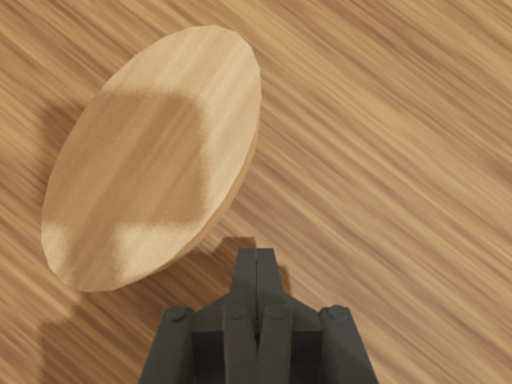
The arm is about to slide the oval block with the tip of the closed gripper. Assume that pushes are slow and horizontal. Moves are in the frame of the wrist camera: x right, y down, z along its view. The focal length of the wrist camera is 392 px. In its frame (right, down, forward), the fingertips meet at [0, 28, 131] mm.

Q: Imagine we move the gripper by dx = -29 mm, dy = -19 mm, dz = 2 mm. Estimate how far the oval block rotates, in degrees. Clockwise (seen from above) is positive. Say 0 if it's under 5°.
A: 21
